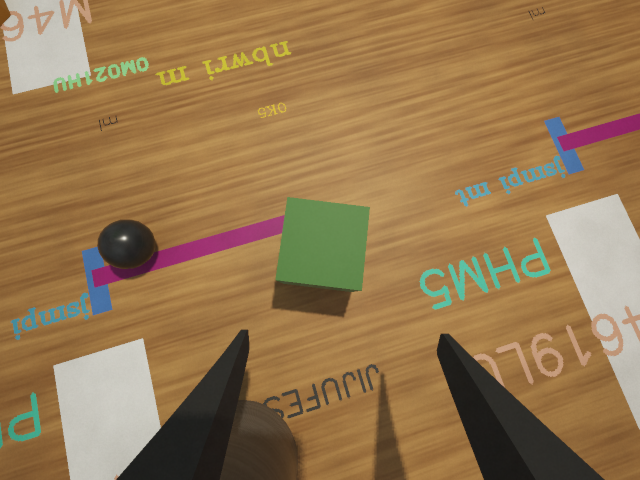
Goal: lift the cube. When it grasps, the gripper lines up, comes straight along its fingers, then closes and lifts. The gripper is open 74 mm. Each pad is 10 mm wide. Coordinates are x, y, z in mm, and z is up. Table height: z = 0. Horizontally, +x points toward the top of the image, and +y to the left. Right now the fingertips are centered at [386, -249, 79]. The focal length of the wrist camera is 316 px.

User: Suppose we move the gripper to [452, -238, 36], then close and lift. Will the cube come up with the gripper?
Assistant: Yes

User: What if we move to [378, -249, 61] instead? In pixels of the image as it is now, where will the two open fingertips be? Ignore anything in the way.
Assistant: [256, 349] and [423, 352]

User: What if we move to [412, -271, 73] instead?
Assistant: [306, 270] and [479, 274]
